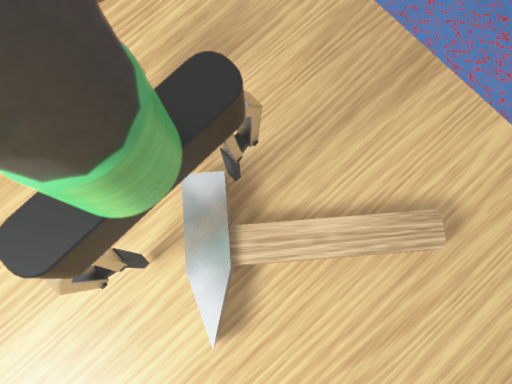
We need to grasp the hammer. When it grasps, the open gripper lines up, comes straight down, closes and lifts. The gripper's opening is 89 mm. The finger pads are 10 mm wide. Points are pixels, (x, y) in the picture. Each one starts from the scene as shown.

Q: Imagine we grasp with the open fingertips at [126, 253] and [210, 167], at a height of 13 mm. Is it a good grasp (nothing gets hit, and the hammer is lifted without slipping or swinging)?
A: No

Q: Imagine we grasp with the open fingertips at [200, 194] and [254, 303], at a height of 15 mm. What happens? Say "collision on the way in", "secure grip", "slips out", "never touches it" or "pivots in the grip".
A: collision on the way in
